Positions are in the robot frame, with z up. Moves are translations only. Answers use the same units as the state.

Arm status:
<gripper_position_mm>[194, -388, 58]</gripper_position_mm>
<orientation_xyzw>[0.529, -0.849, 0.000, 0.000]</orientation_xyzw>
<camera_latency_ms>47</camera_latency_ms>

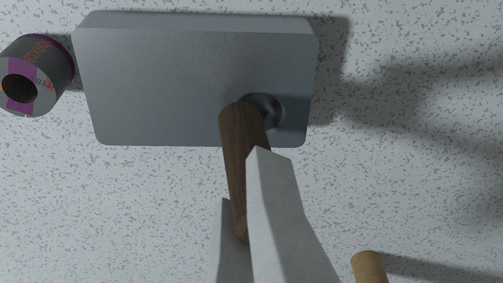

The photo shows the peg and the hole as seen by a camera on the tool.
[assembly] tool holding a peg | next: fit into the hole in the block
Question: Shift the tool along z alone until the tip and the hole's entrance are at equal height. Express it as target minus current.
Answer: [0, 0, -4]
